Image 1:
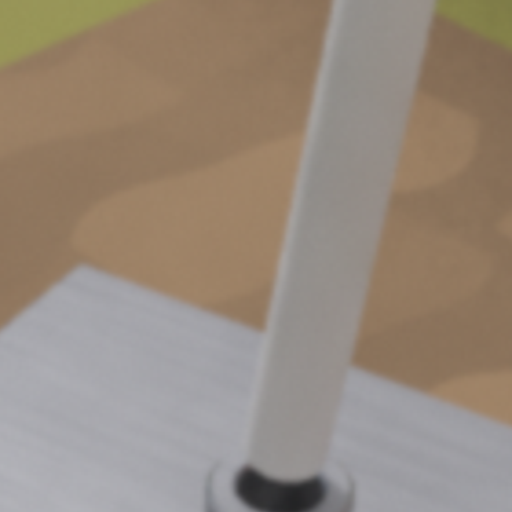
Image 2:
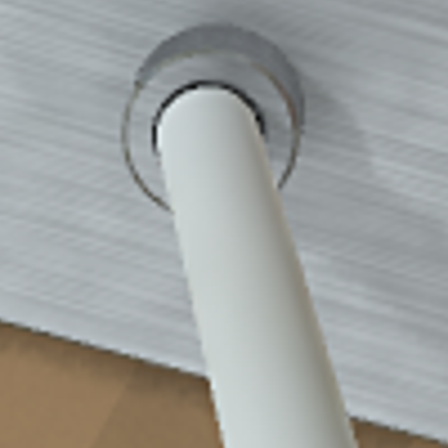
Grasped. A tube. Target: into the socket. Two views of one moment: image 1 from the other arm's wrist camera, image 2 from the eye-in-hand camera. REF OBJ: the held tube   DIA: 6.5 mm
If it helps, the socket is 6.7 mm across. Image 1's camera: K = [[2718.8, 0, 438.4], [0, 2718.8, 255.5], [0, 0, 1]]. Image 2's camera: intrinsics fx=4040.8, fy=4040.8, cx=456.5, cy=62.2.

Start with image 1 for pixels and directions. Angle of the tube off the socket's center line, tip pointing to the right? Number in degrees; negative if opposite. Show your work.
Tip at (285, 450)
30 mm back along its center line: (353, 141)
If it were straight, that would be at (304, 108)
The difference has a component of 50.4 px to the right
At about 14.53 px/mm, that's 50.4 / 14.53 = 3.5 mm
Its tail end leans asin(3.5 / 30) = 7° that way, so its tip points to the left
Answer: -7
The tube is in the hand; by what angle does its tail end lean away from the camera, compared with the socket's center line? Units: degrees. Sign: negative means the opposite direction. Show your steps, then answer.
Tip at (285, 450)
30 mm back along its center line: (353, 141)
If it were straight, that would be at (304, 108)
The difference has a component of 24.7 px nearer to the camera
At about 7.52 px/mm, that's 24.7 / 7.52 = 3.3 mm
Its tail end leans asin(3.3 / 30) = 6° that way, so its tip points further from the camera
Answer: -6
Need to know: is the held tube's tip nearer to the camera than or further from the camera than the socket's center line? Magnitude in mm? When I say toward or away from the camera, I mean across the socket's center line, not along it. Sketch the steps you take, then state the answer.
Image 1: tip at (285, 450), socket at (280, 485)
Image 2: tip at (207, 136), socket at (210, 136)
Let g be the gap along the axis, d the offset away from image 1's camera, and s the offset to the right in image 1
s ≈ 0.2 mm
In image 1 it looks 2.7 mm out along the axis: 0.78 g + 0.63 d = 2.7
In image 2 it looks 0.0 mm out along the axis: 0.22 g - 0.86 d - 0.46 s = 0.0
Solving: g = 2.9 mm, d = 0.6 mm
Answer: further, 0.6 mm
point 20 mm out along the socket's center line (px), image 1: (293, 267)
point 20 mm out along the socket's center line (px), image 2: (189, 209)
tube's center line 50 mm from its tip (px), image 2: (283, 422)
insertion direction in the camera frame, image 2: [0.00, -0.20, 0.98]
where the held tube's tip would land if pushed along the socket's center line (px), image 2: (210, 126)
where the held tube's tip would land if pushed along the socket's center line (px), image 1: (283, 480)
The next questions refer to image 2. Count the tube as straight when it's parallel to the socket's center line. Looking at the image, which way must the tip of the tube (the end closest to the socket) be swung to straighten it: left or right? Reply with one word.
right
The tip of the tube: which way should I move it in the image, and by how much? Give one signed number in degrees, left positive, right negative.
-8°
